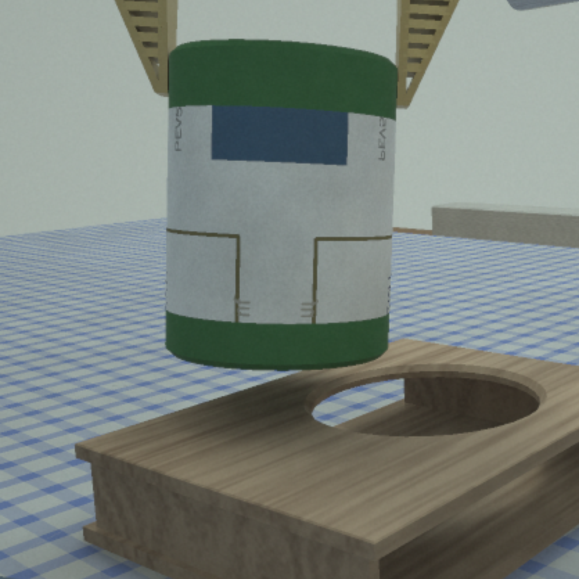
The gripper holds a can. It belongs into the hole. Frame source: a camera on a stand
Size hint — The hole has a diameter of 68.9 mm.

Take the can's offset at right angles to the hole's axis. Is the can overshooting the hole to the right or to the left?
left
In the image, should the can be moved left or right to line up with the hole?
Right
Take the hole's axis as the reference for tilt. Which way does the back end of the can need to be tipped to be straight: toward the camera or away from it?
The back end needs to be tipped toward the camera.
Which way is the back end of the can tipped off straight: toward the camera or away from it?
The back end is tipped away from the camera.
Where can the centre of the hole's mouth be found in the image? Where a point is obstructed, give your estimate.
(425, 395)
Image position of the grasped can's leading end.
(278, 351)
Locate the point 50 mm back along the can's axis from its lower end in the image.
(282, 182)
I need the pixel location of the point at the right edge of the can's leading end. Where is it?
(381, 353)
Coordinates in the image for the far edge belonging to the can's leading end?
(284, 335)
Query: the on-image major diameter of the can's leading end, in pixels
209 px
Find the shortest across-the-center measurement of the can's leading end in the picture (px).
35 px
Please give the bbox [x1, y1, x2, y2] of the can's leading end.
[172, 335, 380, 370]
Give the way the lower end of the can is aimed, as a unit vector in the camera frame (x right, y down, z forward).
[-0.04, 1.00, 0.09]
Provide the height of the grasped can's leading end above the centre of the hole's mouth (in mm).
15 mm
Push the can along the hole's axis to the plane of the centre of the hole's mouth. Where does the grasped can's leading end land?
(281, 400)
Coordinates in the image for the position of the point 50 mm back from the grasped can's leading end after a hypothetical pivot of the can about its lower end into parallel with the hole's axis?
(268, 183)
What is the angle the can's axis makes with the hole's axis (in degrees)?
6 degrees
